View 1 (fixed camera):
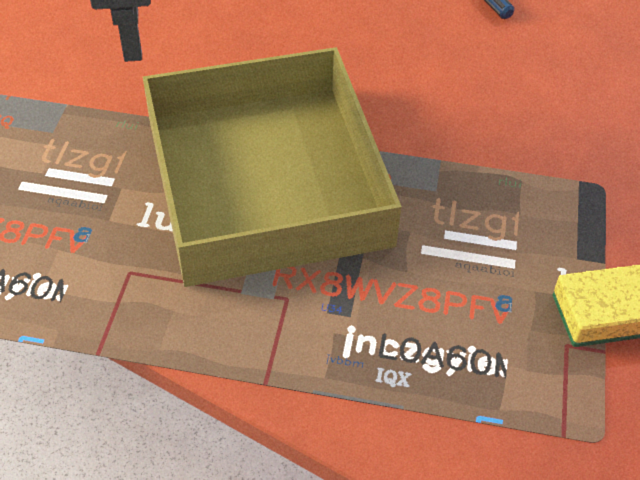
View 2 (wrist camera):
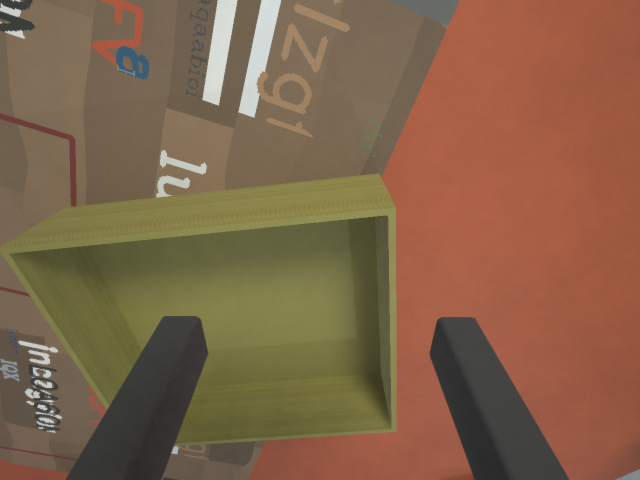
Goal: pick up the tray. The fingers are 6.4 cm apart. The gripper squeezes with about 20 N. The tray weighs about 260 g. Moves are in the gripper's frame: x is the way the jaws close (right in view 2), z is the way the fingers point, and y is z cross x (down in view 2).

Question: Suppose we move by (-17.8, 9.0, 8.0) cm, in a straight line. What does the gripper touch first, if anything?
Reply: Nothing
